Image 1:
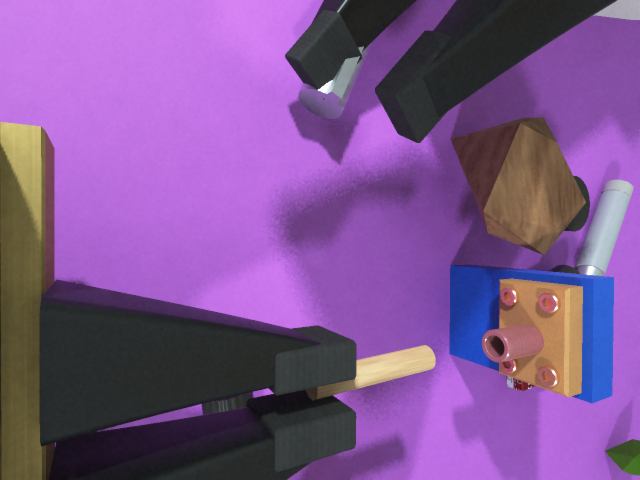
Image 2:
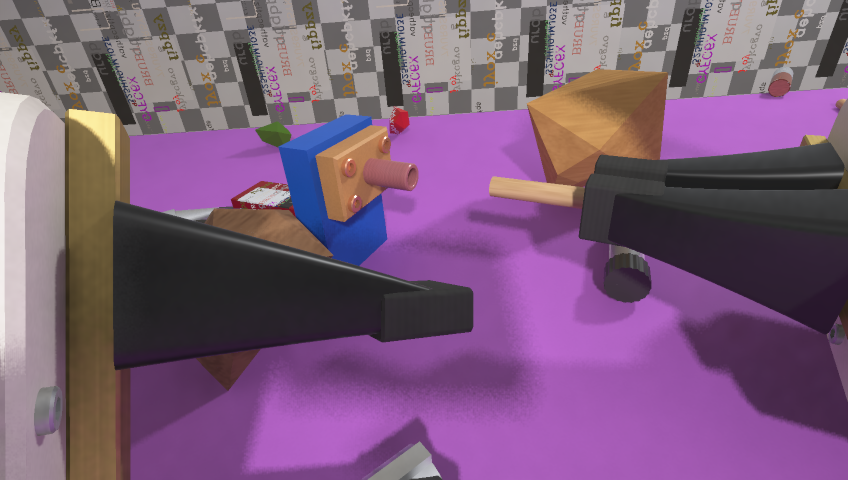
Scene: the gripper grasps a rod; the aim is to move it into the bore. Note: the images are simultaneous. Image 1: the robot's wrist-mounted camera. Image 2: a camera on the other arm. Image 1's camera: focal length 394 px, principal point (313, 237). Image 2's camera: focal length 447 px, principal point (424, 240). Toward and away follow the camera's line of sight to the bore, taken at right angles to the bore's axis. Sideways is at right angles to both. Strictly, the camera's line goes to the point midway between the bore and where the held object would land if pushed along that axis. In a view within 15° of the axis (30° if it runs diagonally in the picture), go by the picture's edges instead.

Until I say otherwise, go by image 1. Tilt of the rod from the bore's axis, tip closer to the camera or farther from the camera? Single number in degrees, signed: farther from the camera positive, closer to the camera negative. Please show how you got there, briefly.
If it were straight, the rod would be seen about 47° from end-on
It's seen about 48° from end-on
Its rear end leans 48 - 47 = 1° farther from the camera, so its tip points closer to the camera
=> -1
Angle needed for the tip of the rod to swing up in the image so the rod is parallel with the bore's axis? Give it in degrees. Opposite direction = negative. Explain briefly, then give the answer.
Tip at (426, 357)
20 mm back along its center line: (370, 371)
If it were straight, that would be at (370, 368)
The difference has a component of 2.4 px down in the image
At about 4.08 px/mm, that's 2.4 / 4.08 = 0.6 mm
Its rear end leans asin(0.6 / 20) = 2° that way, so its tip points up in the image
=> -2
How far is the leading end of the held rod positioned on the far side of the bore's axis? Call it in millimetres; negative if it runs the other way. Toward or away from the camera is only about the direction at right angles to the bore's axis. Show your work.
Image 1: tip at (426, 357), bore at (494, 346)
Image 2: tip at (492, 186), bore at (412, 177)
Let g be the gap along the axis, d the offset away from image 1's camera, and s the offset downward in image 1
s ≈ -0.7 mm
In image 1 it looks 18.2 mm out along the axis: 0.63 g + 0.78 d = 18.2
In image 2 it looks 27.2 mm out along the axis: 0.88 g + 0.36 d + 0.3 s = 27.2
Solving: g = 32.3 mm, d = -2.7 mm
=> -2.7
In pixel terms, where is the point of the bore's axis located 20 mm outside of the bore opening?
(451, 354)
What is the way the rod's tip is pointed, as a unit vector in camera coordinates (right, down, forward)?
[0.88, -0.03, 0.48]
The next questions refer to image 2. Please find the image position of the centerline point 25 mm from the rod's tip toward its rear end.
(568, 196)
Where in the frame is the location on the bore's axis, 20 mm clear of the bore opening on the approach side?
(461, 184)
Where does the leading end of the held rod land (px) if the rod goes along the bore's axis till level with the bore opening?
(409, 174)
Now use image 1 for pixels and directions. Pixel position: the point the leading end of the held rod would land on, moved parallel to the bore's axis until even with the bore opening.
(499, 342)
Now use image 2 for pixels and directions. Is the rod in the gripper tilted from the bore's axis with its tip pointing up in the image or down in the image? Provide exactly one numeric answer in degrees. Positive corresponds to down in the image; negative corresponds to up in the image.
1
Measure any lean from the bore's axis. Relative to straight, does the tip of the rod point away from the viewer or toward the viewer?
toward
